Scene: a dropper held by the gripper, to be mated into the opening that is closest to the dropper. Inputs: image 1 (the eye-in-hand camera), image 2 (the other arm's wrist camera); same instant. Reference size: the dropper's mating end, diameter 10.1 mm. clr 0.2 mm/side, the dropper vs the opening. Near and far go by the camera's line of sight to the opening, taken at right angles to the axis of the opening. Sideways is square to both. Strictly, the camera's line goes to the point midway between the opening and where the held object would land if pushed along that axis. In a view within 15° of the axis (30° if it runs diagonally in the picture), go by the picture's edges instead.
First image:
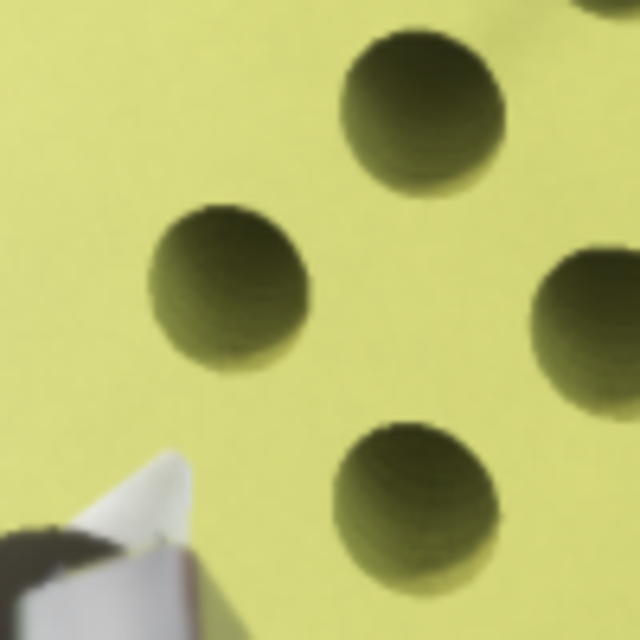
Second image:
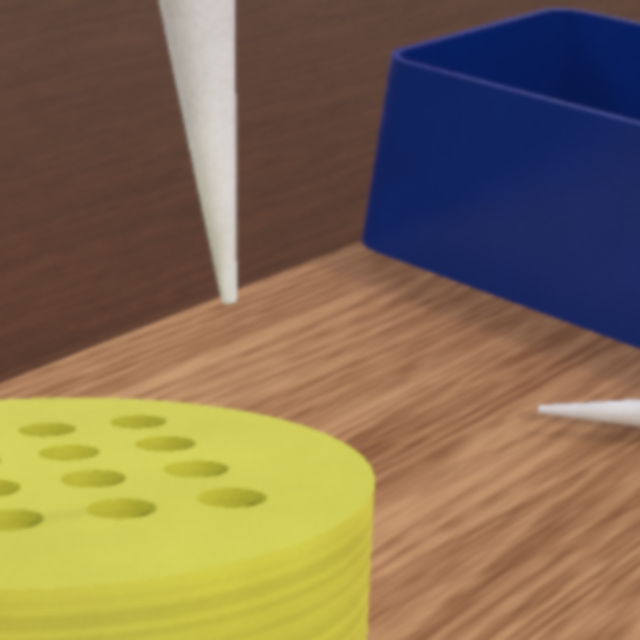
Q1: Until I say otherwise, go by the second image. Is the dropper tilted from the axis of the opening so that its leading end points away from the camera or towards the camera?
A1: away
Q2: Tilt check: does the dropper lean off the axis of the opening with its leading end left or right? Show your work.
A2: Leading end at (229, 301)
30 mm back along its center line: (205, 81)
If it were straight, that would be at (231, 76)
The difference has a component of 25.7 px left
At about 7.53 px/mm, that's 25.7 / 7.53 = 3.4 mm
Its back end leans asin(3.4 / 30) = 7° that way, so its leading end points right
=> right
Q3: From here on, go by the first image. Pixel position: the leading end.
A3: (172, 471)
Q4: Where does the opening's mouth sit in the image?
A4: (228, 289)
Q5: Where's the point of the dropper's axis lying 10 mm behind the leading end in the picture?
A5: (151, 513)
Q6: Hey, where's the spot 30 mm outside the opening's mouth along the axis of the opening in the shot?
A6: (153, 474)
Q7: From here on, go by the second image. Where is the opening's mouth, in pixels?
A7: (231, 497)
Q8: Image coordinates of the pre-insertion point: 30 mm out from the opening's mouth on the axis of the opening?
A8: (234, 294)
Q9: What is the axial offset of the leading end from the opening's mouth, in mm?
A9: 29.1 mm
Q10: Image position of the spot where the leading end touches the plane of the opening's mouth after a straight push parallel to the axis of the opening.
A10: (226, 496)
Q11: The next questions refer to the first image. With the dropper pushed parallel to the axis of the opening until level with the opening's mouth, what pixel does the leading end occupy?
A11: (242, 292)
